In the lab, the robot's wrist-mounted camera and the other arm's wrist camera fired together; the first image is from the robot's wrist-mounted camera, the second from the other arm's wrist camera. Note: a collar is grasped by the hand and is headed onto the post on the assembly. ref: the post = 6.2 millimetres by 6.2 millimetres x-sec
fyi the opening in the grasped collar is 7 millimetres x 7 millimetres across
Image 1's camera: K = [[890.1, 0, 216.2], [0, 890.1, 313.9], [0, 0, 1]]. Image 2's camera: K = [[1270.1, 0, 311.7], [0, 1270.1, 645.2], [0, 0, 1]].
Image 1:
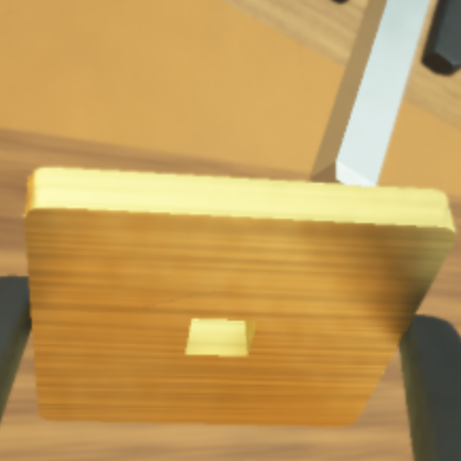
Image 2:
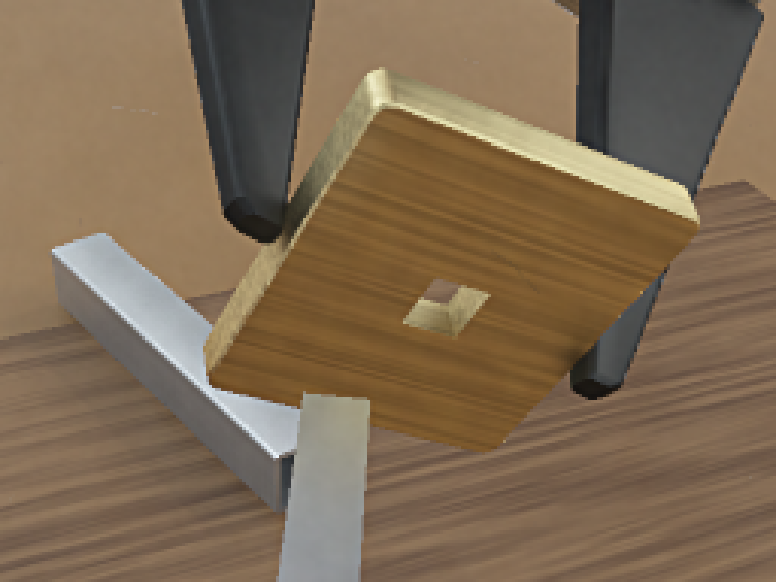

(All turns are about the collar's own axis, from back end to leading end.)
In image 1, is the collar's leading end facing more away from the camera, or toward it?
Away
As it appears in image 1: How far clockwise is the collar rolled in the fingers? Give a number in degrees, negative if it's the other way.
+4
